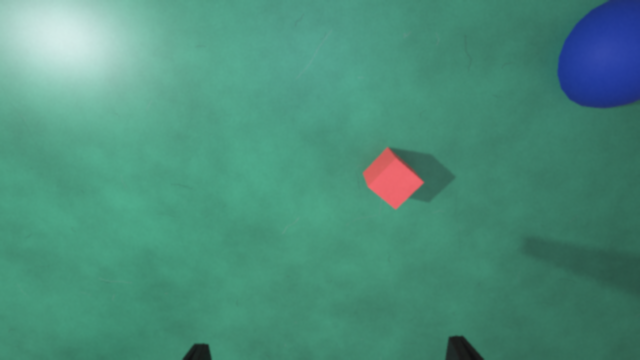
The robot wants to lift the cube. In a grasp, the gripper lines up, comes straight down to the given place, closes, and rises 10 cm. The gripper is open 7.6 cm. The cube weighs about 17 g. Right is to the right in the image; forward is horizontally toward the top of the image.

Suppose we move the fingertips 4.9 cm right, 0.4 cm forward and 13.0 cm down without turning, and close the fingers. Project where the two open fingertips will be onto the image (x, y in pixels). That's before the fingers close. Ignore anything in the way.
(339, 187) and (447, 183)

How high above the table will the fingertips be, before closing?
1.8 cm

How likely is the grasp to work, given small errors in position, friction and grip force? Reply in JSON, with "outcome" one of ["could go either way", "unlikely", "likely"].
{"outcome": "likely"}
